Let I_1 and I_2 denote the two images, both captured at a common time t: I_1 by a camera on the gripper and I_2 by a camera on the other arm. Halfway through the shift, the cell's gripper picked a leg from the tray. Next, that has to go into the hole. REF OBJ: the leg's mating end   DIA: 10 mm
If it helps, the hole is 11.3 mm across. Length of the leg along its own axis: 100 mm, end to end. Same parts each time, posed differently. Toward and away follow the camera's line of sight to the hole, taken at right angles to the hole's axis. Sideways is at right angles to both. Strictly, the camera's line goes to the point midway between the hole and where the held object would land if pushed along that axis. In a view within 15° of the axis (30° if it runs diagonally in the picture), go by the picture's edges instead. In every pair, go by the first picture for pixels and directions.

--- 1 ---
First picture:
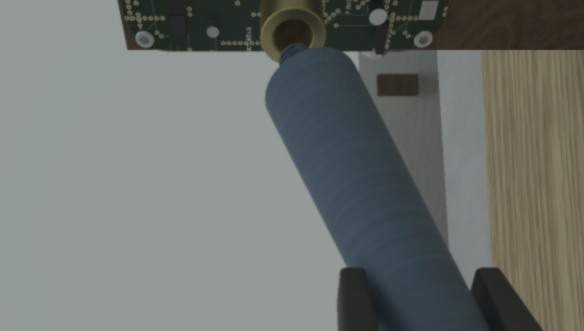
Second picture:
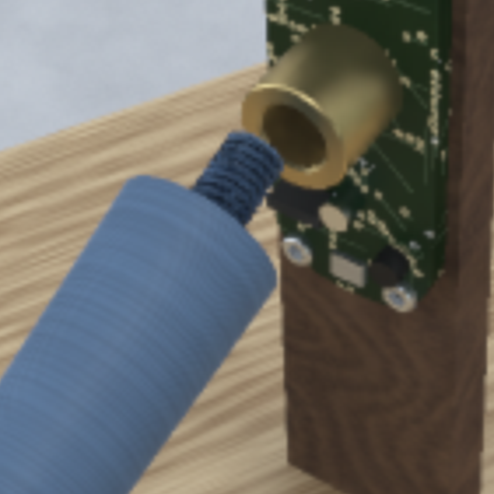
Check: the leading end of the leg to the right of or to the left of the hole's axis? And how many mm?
right, 0.1 mm

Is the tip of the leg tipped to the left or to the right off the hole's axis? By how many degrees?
left, 14°

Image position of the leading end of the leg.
(294, 57)

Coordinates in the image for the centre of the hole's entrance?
(293, 38)

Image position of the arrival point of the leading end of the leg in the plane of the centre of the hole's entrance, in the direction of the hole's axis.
(294, 48)

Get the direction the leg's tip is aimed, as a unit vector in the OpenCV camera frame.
[-0.24, -0.75, 0.61]

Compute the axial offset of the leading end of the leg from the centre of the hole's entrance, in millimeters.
4.7 mm

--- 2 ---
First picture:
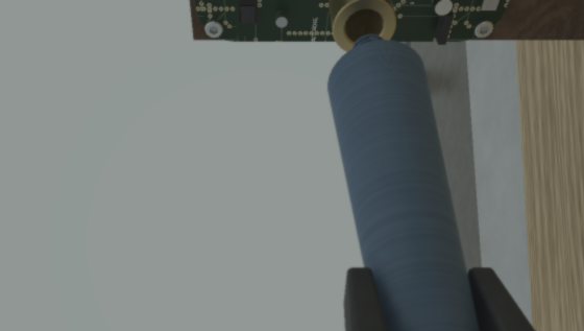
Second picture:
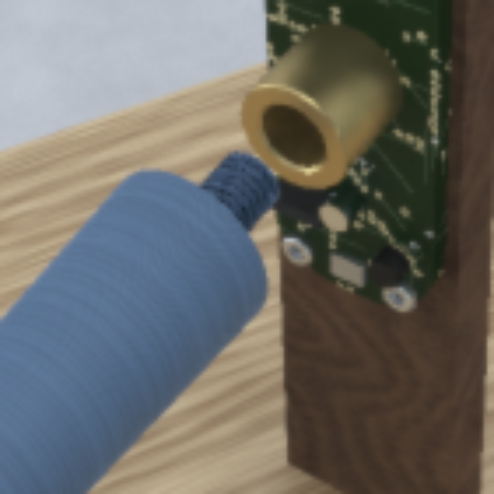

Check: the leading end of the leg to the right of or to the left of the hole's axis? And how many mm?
right, 0.1 mm

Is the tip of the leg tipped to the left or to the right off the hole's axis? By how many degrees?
0°

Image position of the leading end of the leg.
(368, 48)

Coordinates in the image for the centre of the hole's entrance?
(364, 27)

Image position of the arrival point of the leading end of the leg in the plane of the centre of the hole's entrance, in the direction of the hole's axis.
(364, 29)

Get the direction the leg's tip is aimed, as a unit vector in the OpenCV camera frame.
[0.00, -0.79, 0.62]

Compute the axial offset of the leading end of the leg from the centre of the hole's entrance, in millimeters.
9.8 mm

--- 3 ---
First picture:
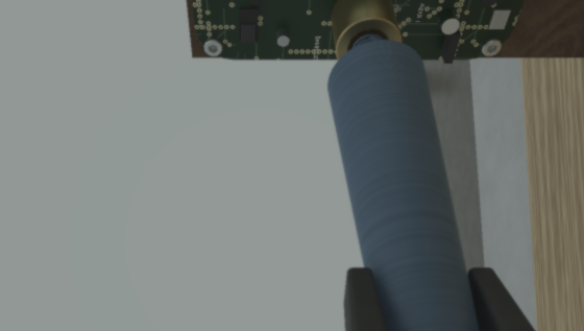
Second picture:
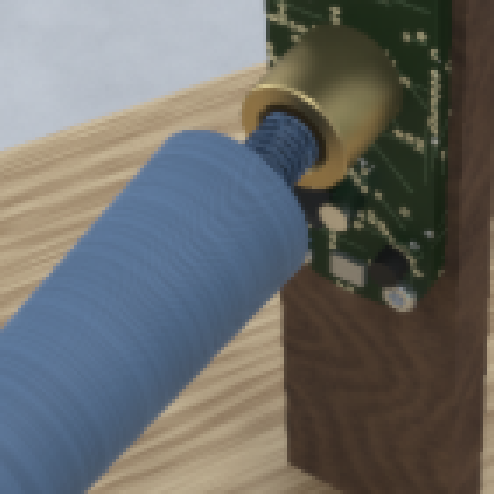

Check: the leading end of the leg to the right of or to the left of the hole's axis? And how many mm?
0.0 mm

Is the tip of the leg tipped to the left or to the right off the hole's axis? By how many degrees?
0°

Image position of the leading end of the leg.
(368, 48)

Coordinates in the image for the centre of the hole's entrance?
(368, 48)

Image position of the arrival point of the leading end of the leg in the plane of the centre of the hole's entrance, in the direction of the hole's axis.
(368, 48)

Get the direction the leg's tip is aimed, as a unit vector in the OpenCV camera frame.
[0.00, -0.79, 0.62]

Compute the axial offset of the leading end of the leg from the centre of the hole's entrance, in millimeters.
0.2 mm

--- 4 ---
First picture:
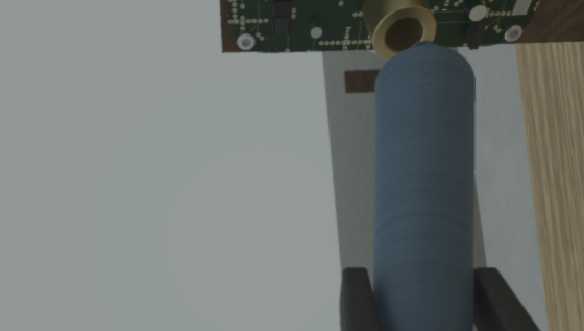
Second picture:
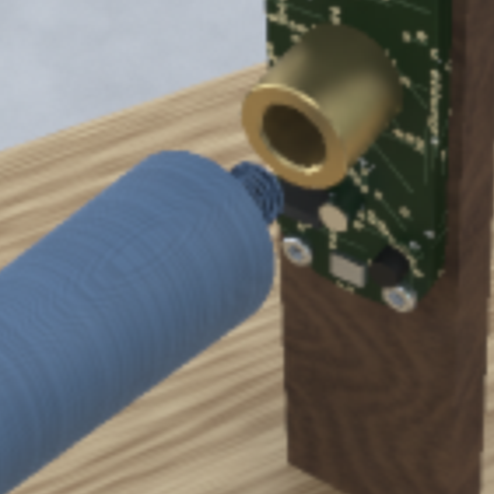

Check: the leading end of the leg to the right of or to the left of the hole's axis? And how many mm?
right, 2.9 mm

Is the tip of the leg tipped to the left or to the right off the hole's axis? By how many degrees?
right, 12°

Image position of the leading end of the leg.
(424, 54)

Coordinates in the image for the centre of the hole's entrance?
(404, 36)

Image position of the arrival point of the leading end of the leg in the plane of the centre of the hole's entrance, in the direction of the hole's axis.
(416, 37)

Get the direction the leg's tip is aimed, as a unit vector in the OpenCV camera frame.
[0.18, -0.76, 0.62]

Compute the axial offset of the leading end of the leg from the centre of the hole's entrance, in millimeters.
9.0 mm

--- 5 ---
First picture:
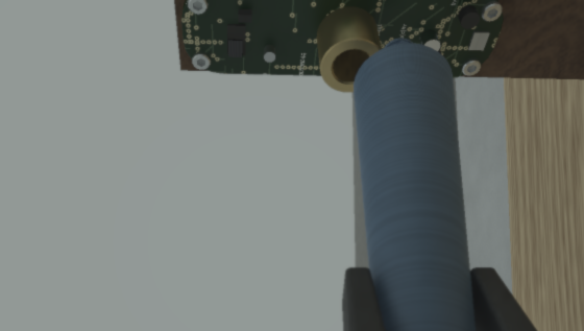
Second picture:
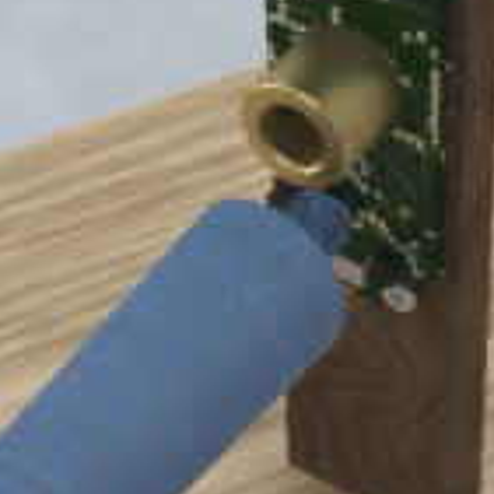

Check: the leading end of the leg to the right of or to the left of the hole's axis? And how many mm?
right, 13.8 mm

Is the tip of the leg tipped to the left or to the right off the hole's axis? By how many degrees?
right, 5°

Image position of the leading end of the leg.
(399, 52)

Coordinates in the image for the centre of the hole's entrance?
(352, 67)

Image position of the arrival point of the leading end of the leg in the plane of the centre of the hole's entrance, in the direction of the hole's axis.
(398, 51)

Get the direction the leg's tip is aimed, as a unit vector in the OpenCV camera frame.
[0.10, -0.77, 0.62]

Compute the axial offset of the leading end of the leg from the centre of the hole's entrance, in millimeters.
0.6 mm

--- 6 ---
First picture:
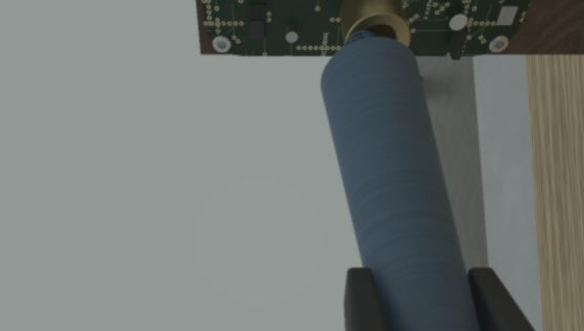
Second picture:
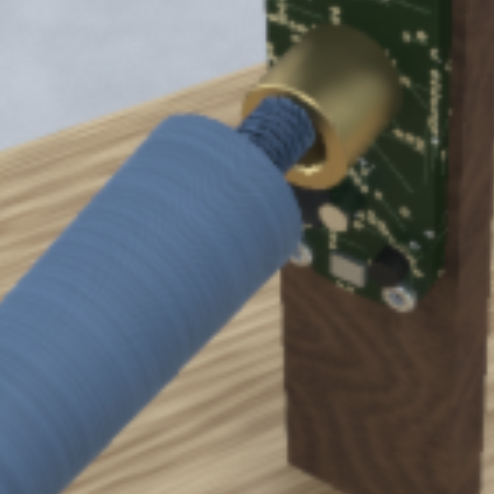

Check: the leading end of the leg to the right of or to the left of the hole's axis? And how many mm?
left, 4.6 mm

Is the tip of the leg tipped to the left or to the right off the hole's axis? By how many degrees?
left, 1°

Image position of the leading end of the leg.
(360, 45)

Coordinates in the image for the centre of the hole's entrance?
(377, 43)

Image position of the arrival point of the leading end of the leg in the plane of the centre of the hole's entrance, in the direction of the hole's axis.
(360, 41)

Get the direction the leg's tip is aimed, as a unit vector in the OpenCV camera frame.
[-0.03, -0.79, 0.61]

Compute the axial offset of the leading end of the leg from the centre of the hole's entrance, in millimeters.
2.1 mm
